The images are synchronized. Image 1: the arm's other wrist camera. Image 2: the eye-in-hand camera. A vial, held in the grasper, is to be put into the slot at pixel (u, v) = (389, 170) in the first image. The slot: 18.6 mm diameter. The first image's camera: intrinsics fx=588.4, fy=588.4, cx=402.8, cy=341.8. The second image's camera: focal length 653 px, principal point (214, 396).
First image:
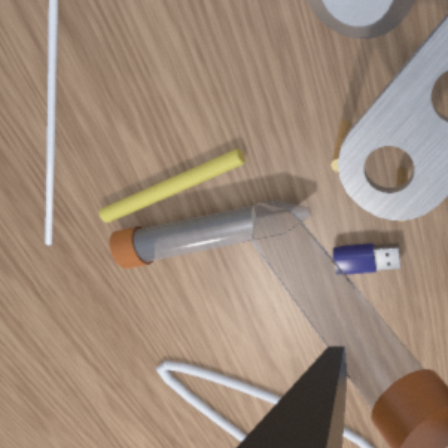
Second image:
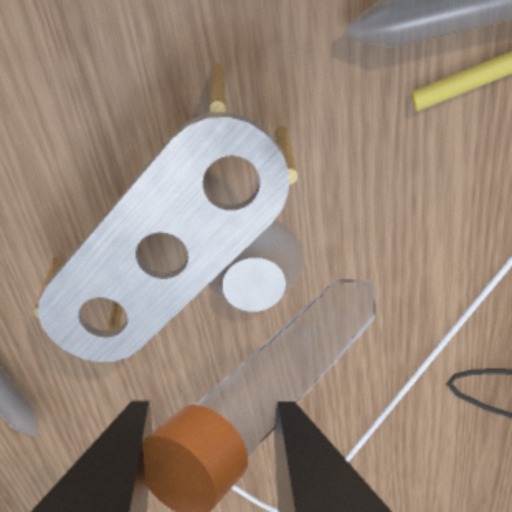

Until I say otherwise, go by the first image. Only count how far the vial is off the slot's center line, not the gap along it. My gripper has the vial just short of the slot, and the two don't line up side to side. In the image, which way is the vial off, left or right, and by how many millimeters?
Left, 39 mm

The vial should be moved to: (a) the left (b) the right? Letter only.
b
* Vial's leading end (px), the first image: (258, 208)
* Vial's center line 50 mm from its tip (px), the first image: (338, 311)
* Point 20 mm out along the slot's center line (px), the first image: (387, 197)
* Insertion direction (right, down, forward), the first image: [0.00, -0.68, 0.73]
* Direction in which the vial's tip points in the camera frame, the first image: [-0.54, -0.64, 0.55]
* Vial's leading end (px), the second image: (368, 286)
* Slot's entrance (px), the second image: (231, 183)
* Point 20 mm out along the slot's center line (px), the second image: (232, 213)
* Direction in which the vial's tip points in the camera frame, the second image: [0.54, -0.49, 0.68]
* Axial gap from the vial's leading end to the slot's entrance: 44 mm
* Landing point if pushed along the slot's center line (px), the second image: (345, 211)
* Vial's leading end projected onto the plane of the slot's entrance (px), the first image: (281, 144)

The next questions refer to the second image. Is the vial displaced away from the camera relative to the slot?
Yes

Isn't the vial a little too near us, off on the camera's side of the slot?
No
